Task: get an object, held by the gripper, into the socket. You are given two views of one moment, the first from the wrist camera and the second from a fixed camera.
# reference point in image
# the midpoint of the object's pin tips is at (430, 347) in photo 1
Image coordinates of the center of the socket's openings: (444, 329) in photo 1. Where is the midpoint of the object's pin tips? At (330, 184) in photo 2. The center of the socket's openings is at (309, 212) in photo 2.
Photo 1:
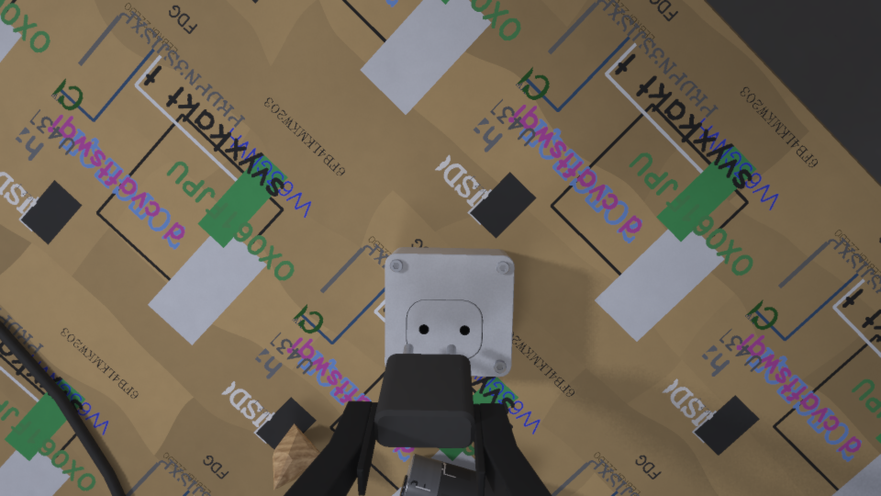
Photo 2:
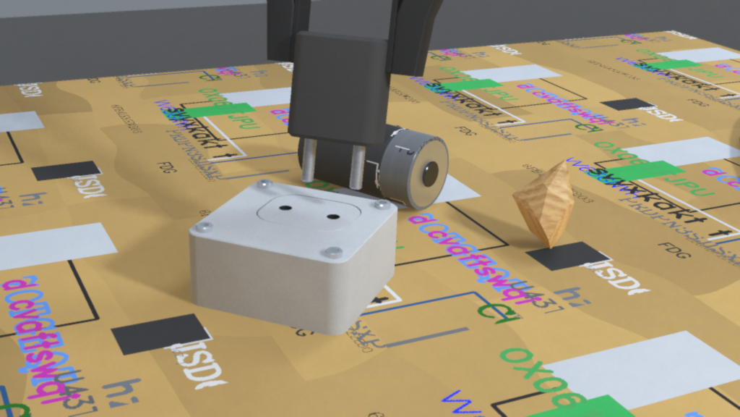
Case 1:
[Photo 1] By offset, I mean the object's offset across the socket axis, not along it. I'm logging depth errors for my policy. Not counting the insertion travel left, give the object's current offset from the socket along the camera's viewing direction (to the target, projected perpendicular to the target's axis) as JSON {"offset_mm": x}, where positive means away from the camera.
{"offset_mm": 6.1}
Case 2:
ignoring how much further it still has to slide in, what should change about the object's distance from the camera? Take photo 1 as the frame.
make it closer
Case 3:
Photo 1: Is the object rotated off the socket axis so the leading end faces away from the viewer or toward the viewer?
toward
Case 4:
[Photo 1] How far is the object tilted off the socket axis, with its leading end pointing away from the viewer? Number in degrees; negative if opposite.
-13
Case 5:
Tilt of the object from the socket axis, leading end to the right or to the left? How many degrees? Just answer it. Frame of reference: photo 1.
left, 3°
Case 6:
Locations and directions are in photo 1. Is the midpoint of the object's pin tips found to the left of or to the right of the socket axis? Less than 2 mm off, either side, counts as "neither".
left
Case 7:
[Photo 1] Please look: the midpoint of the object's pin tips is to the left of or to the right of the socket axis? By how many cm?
left, 0.54 cm
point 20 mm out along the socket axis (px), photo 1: (443, 343)
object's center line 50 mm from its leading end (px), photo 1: (424, 424)
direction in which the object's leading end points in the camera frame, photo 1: [0.01, -0.34, 0.94]
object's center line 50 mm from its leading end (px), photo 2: (344, 45)
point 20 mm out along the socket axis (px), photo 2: (309, 160)
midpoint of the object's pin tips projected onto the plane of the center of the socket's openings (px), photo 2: (330, 209)
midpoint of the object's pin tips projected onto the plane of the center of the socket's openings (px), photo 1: (431, 341)
